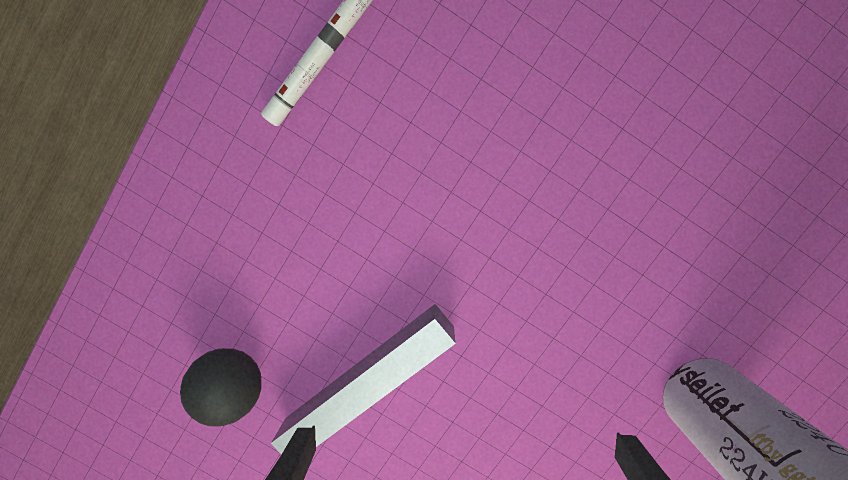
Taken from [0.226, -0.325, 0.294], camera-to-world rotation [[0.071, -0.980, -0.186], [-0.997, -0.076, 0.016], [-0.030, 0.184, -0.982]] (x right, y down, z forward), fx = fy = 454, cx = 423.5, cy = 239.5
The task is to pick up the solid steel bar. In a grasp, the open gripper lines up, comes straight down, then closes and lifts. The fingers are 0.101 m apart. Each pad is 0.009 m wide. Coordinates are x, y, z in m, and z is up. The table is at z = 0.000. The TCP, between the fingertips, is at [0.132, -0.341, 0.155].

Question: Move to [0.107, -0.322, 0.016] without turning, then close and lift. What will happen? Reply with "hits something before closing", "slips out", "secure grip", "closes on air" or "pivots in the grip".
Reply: pivots in the grip

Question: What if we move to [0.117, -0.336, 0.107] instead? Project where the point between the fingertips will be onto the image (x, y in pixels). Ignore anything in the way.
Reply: [444, 403]

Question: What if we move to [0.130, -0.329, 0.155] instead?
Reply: [428, 444]
